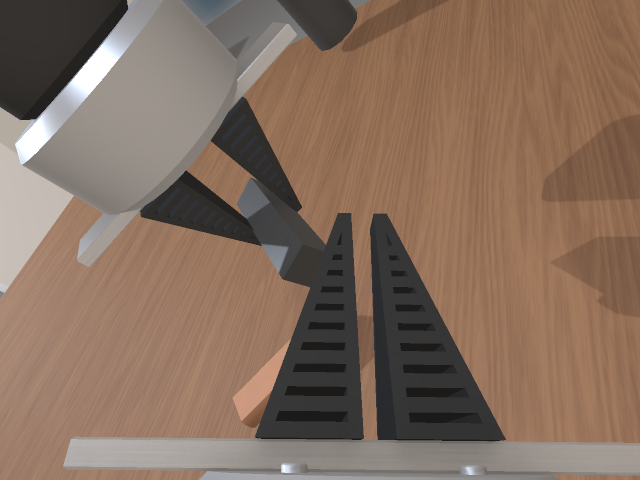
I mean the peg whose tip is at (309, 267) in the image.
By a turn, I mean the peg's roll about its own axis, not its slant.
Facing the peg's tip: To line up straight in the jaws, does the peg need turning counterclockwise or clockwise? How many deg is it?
Clockwise, 15.8 deg
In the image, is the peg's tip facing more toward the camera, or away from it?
Toward
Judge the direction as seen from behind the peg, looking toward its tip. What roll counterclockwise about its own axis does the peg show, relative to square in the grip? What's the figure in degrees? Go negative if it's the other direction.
-15.8
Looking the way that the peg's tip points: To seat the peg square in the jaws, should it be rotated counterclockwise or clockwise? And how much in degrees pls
Counterclockwise, 15.8 deg
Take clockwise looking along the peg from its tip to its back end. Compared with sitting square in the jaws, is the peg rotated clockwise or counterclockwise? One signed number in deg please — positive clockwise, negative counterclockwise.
-15.8
